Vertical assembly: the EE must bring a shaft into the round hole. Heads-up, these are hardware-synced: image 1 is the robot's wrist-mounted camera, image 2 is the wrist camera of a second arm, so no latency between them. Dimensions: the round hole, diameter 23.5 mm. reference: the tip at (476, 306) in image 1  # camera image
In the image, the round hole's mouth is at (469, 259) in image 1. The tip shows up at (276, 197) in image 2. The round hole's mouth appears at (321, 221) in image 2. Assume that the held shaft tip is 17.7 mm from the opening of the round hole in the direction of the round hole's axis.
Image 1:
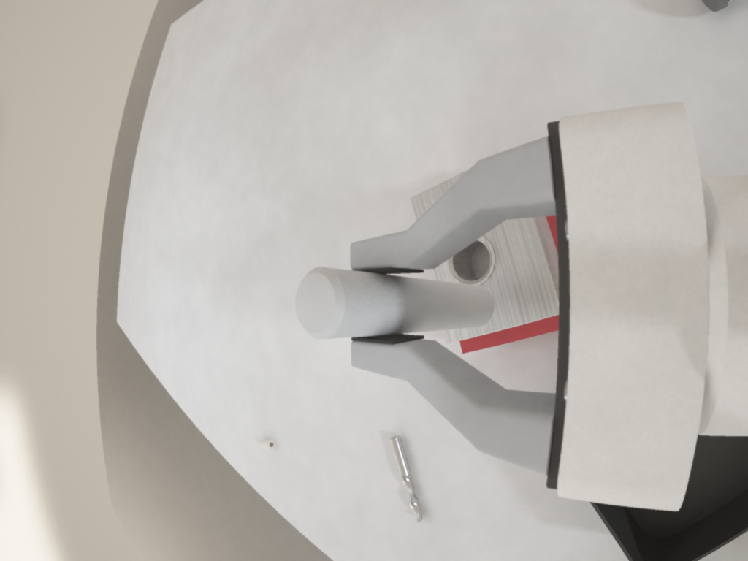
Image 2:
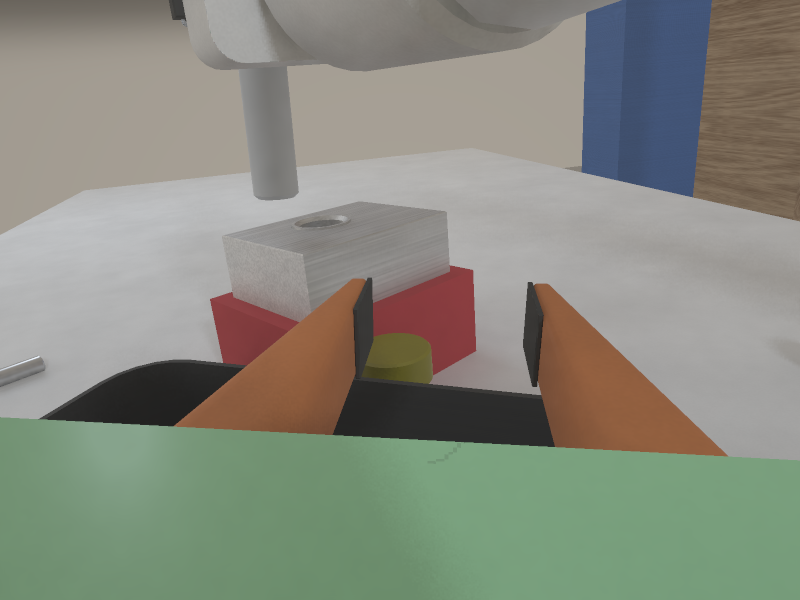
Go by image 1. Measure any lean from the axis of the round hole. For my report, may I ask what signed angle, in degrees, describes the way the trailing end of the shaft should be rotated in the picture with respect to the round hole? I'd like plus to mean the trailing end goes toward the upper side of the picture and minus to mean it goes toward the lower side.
-3°
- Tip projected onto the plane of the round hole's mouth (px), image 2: (282, 234)
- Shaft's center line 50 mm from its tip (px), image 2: (264, 83)

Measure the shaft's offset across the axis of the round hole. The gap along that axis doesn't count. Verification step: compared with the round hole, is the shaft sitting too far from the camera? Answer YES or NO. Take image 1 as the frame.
NO

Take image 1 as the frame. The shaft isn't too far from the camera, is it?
No, it isn't.
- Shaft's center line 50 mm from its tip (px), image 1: (423, 305)
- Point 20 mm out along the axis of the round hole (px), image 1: (452, 257)
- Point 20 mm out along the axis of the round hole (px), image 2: (316, 182)
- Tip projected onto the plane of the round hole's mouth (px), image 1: (490, 305)

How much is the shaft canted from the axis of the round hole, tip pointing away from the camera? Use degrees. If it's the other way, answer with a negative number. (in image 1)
0

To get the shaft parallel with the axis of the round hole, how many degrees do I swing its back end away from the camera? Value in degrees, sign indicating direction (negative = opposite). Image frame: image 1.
0

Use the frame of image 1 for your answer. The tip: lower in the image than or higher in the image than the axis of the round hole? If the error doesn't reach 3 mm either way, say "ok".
Lower

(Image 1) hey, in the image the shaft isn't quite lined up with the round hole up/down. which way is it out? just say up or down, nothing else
down
